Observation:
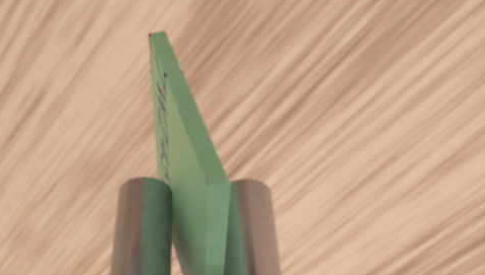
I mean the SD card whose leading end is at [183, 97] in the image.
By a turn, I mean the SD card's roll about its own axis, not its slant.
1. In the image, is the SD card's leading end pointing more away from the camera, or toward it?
toward

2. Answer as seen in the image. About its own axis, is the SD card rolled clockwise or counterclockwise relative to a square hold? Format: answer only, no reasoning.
counterclockwise
